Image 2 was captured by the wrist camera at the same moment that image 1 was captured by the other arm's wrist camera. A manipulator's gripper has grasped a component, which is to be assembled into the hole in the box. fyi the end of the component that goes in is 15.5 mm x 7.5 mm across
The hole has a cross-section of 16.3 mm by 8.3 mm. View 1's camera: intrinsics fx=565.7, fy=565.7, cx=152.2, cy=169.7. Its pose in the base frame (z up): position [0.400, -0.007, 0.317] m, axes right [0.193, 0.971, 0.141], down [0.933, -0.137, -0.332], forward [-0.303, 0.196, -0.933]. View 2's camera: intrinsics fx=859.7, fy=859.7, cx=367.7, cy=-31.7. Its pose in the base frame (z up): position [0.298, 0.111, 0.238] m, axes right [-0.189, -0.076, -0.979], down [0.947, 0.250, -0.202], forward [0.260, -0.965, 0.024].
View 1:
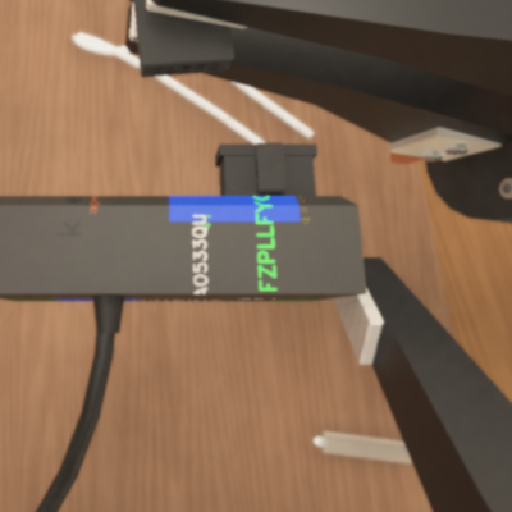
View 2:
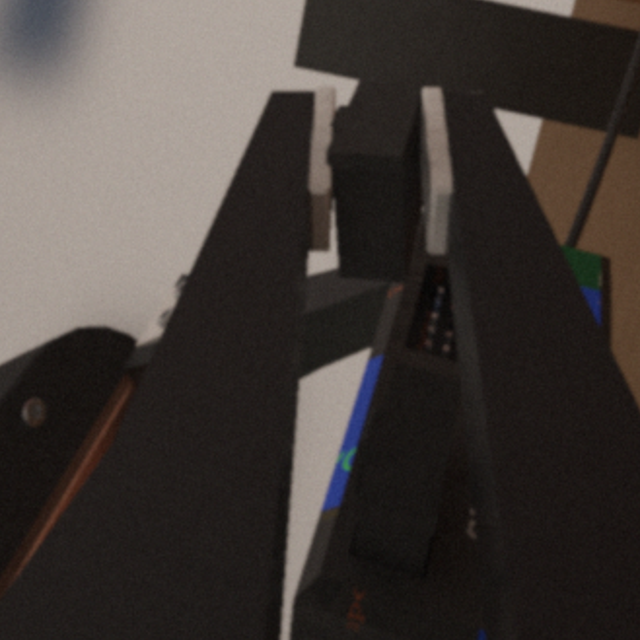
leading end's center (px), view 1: (186, 69)
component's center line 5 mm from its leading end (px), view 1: (183, 41)
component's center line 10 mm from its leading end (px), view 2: (380, 164)
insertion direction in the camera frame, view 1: [0.00, 0.96, -0.26]
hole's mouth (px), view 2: (444, 310)
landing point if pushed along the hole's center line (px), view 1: (188, 193)
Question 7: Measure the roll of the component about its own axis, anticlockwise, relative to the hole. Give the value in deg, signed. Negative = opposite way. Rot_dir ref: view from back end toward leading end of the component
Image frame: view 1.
3
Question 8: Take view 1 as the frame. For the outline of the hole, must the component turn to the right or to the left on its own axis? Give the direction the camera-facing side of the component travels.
left
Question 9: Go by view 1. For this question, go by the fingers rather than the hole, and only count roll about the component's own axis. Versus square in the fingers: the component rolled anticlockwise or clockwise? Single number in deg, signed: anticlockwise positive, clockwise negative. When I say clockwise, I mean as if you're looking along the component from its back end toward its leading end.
-11
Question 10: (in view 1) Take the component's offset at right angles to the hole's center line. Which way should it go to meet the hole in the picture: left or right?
Left
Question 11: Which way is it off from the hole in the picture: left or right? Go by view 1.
Right
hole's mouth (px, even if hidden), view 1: (110, 203)
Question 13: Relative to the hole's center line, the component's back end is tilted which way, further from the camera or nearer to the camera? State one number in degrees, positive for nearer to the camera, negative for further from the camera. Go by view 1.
10
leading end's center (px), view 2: (384, 239)
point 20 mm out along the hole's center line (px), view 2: (465, 198)
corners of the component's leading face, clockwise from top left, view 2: (366, 199), (424, 204), (405, 285), (338, 279)
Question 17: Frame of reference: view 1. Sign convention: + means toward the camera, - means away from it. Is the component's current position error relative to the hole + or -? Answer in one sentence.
The error is +.
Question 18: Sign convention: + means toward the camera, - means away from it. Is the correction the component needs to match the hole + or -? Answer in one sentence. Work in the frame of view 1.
The correction is -.
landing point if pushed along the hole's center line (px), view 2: (366, 370)
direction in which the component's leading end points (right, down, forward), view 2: [0.05, 0.95, 0.31]
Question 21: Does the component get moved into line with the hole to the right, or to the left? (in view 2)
right
